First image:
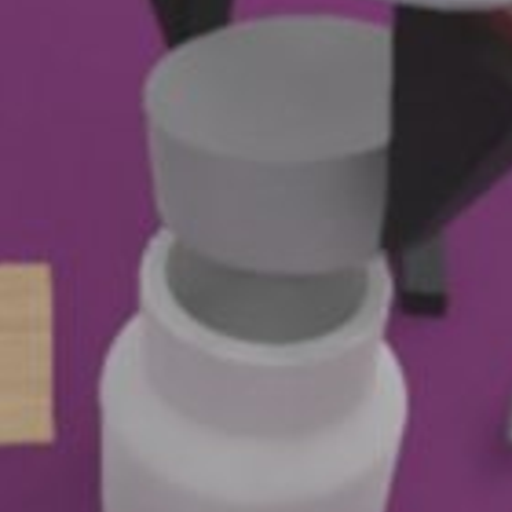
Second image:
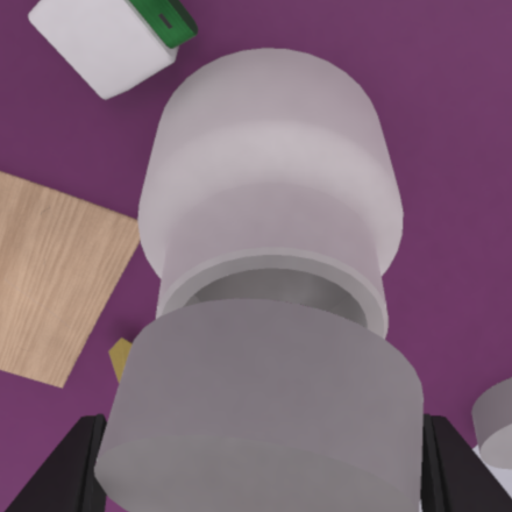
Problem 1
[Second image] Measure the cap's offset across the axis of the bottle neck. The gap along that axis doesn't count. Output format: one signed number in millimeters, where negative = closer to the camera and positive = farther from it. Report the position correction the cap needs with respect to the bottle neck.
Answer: 5.9

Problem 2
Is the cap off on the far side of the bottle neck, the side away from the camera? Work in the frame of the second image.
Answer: No

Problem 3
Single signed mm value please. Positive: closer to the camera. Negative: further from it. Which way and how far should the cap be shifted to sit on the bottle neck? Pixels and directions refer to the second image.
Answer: -5.9

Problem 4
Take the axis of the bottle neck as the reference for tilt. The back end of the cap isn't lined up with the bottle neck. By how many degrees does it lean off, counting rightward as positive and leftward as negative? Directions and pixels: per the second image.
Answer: -9°

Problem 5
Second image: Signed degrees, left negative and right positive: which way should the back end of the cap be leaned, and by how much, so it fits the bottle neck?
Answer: +9°

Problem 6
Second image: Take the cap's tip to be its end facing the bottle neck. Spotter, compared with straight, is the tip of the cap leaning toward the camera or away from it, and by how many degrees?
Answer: Toward the camera, 3°

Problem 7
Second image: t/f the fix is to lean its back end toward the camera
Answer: true
